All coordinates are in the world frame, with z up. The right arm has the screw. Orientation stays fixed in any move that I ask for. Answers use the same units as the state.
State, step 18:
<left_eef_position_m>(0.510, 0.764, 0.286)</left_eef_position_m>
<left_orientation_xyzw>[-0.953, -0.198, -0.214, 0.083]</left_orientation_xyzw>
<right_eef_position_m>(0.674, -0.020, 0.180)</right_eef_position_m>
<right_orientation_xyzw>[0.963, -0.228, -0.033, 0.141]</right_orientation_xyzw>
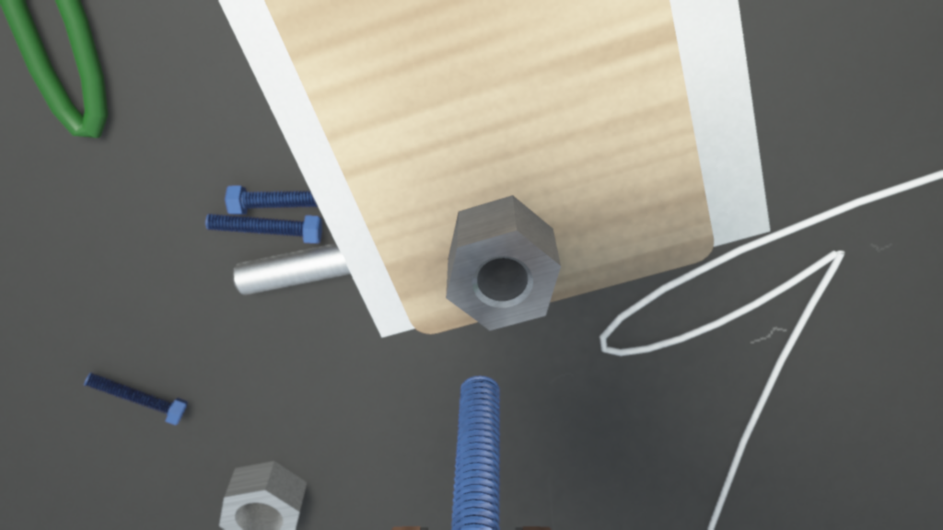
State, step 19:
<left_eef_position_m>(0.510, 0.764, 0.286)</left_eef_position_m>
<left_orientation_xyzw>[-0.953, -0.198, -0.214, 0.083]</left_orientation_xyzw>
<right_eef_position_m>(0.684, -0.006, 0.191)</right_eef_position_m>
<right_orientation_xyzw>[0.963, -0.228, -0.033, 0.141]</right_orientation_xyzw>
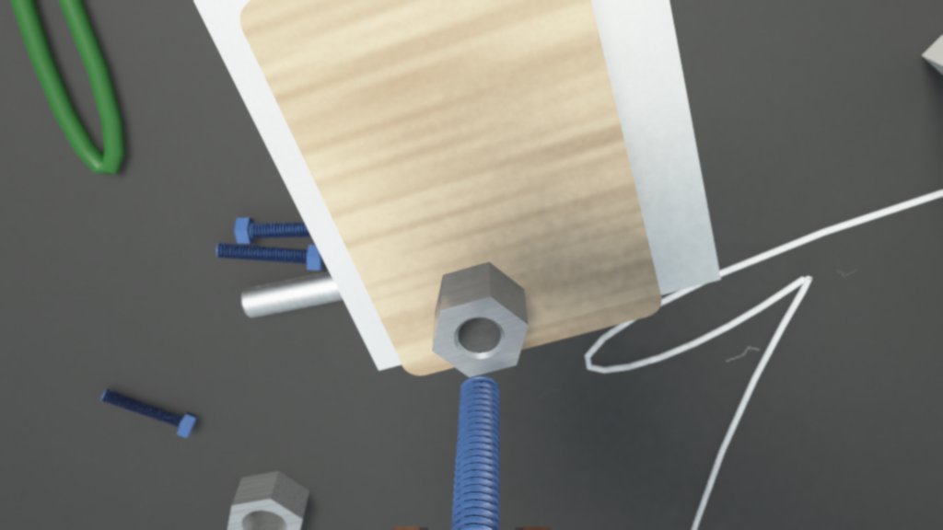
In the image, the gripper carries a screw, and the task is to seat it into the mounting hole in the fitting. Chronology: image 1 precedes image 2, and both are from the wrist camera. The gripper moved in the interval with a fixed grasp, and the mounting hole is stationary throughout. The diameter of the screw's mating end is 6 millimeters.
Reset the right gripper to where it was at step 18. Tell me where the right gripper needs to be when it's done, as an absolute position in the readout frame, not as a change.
(0.674, -0.020, 0.180)
